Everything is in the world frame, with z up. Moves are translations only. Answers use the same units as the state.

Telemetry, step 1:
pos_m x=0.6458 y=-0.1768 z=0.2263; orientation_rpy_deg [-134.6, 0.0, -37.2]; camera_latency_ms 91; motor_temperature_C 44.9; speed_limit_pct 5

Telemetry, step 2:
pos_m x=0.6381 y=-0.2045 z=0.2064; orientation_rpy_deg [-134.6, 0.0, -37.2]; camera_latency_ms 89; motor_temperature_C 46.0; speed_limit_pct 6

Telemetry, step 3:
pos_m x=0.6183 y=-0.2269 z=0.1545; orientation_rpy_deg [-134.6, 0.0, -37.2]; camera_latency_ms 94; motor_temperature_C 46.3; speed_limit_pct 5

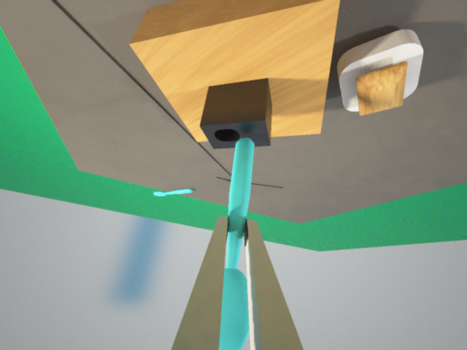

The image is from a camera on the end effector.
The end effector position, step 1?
x=0.6458 y=-0.1768 z=0.2263
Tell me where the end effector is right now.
x=0.6183 y=-0.2269 z=0.1545
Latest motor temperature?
46.3 C
